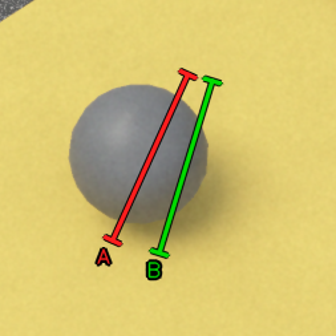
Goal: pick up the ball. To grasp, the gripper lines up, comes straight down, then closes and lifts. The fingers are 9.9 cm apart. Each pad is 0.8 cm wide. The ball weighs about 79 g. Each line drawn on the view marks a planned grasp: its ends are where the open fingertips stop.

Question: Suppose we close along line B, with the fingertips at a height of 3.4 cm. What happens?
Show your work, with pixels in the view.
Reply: Open fingertips: [159, 253] and [212, 80]
Way in: clear.
The fingers overlap it by 2.3 cm from their tips.
They meet a corner or a slope.
That's too steep for friction to hold.
Answer: It slips out as the fingers close.
